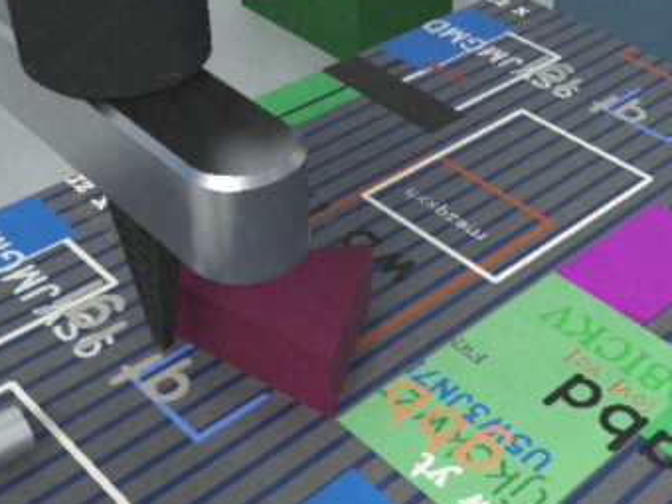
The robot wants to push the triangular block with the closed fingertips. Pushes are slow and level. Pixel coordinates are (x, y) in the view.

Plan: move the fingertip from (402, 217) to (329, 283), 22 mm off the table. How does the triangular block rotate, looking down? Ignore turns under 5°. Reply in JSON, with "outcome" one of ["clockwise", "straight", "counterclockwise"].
{"outcome": "clockwise"}
